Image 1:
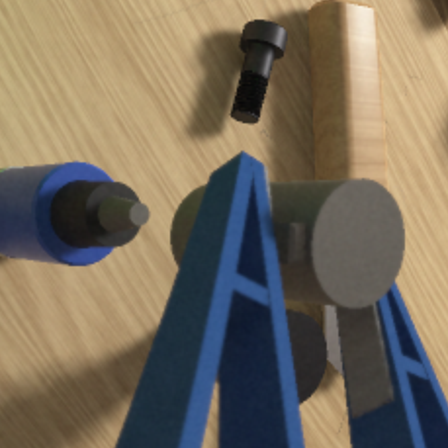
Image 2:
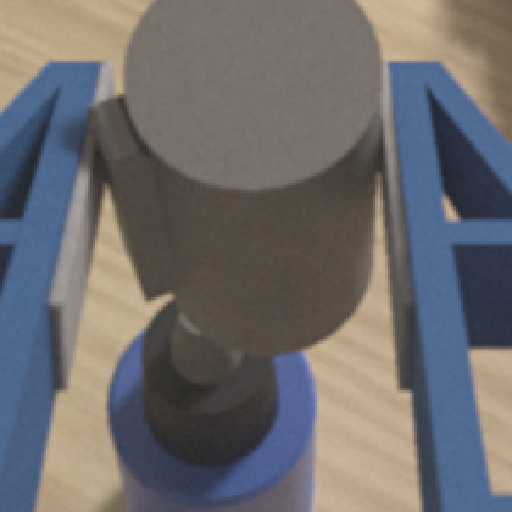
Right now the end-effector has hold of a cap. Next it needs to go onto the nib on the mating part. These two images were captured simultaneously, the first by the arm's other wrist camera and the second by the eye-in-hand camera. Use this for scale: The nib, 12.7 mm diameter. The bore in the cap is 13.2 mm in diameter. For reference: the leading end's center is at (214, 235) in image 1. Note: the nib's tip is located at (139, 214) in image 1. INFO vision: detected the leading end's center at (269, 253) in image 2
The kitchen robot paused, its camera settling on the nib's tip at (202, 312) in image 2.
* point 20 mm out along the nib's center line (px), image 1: (216, 212)
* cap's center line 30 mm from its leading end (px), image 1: (357, 243)
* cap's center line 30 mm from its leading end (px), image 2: (253, 73)
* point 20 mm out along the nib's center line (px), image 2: (191, 203)
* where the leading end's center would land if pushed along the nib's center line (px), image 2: (271, 323)
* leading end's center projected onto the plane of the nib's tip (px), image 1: (163, 234)

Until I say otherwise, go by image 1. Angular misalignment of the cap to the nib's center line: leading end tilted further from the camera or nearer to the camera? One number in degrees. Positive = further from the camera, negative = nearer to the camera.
2.7

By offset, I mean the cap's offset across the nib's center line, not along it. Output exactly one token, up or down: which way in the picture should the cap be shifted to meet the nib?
up

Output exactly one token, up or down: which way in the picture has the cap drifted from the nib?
down

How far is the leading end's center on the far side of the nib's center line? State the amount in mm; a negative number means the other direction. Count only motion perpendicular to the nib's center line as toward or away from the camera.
5

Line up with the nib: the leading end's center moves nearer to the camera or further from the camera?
nearer

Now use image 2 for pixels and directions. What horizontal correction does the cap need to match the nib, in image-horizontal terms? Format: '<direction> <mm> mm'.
left 6 mm

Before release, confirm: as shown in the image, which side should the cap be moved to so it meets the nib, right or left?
Left

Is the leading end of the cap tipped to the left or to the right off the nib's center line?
right

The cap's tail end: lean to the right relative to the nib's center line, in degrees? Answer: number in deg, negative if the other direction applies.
-1.5
